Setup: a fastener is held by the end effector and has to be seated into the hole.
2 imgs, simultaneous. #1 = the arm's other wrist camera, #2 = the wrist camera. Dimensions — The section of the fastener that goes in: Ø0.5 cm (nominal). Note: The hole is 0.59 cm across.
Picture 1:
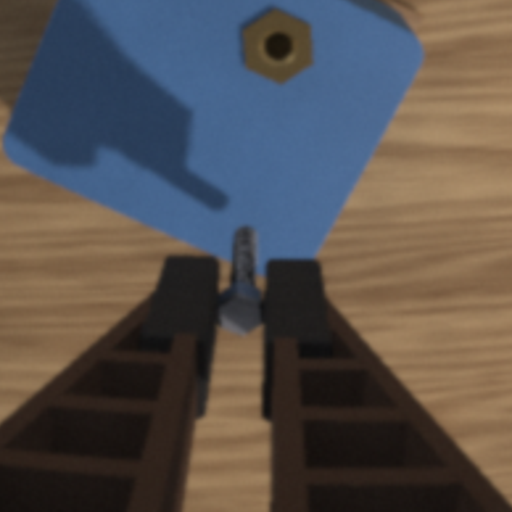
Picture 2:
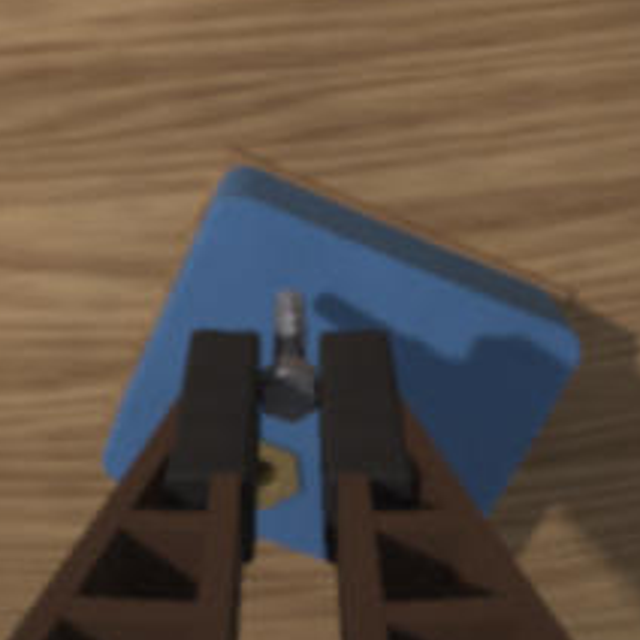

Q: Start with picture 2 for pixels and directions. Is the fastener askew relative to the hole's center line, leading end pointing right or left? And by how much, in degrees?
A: 0.0 deg
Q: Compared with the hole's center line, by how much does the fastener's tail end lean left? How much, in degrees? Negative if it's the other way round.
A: 0.0
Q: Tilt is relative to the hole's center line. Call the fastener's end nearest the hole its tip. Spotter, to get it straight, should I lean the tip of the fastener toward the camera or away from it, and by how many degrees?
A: Away from the camera, 1.7°
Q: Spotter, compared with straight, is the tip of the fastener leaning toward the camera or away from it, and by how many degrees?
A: Toward the camera, 1.7°
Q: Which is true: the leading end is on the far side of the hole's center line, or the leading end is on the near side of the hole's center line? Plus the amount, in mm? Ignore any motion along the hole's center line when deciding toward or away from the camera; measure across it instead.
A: 38.4 mm to the near side
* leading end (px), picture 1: x=245, y=235
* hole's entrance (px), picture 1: x=278, y=47
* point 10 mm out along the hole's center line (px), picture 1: x=278, y=60
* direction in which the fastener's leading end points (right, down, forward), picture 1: [0.05, -0.25, 0.97]
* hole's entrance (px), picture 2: x=260, y=476
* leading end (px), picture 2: x=290, y=301
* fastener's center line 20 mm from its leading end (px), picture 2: x=289, y=354
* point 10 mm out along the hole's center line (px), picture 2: x=258, y=504
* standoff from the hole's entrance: 7.0 mm
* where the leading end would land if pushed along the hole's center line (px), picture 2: x=290, y=287
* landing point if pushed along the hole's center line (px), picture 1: x=246, y=221
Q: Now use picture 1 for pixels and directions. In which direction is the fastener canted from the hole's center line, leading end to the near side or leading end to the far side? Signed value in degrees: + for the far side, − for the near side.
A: 1.7
